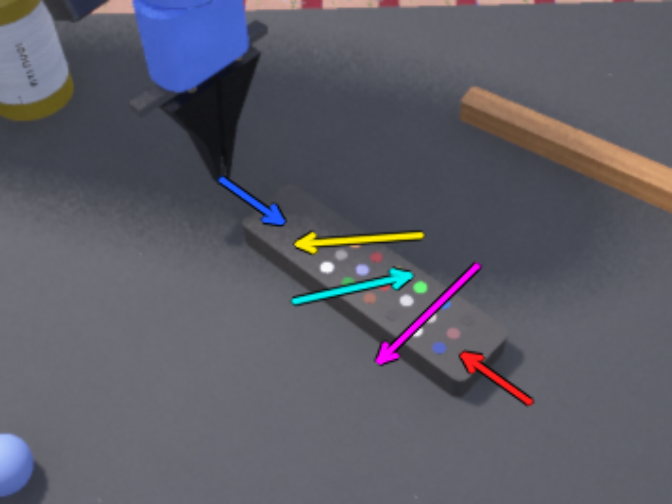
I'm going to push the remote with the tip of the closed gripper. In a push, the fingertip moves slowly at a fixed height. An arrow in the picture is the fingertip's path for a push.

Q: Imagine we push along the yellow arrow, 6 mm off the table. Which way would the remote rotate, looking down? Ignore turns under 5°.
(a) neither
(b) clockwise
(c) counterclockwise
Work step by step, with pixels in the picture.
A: The push goes from (420, 235) to (298, 244).
In the picture, it goes mostly left.
The center of mass is at (367, 283).
The push's line passes above the center of mass.
Pushing left, above the center of mass, turns it counterclockwise.
Answer: c
